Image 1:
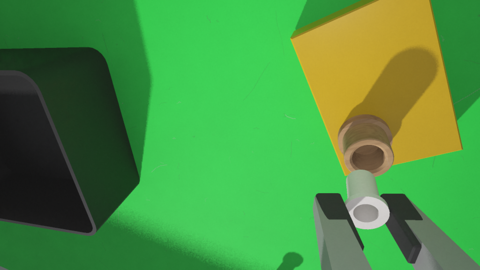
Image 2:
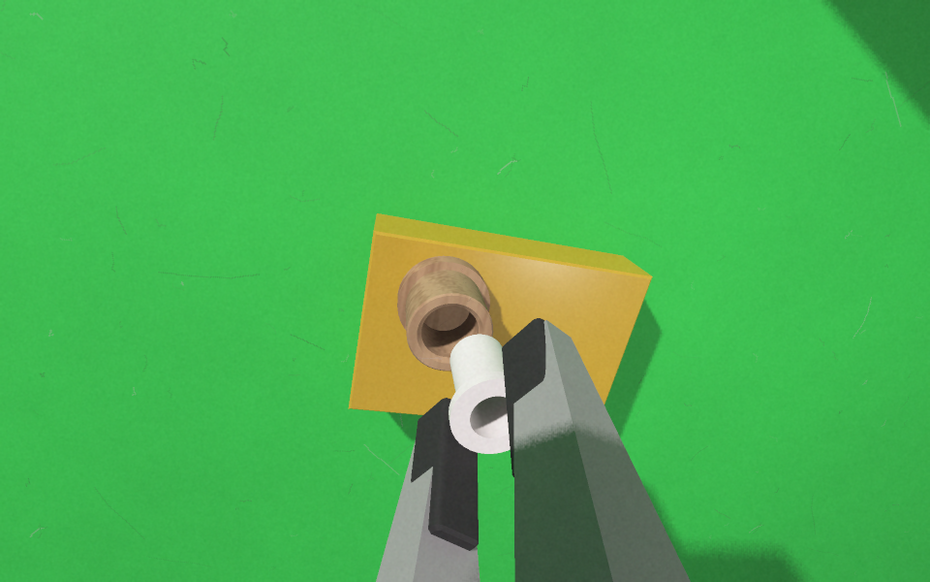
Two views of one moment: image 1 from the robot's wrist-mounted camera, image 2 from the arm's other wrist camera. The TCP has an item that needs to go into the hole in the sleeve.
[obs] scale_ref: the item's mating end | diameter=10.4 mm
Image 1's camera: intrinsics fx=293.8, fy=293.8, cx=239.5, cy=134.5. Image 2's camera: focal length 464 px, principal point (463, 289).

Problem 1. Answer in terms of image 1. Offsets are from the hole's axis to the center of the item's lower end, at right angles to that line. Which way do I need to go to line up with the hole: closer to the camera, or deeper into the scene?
Deeper into the scene.

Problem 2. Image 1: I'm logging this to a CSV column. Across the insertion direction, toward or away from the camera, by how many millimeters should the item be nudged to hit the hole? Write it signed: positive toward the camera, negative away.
-2

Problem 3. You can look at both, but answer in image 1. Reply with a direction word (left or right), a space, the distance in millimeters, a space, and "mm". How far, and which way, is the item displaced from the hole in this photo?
left 4 mm
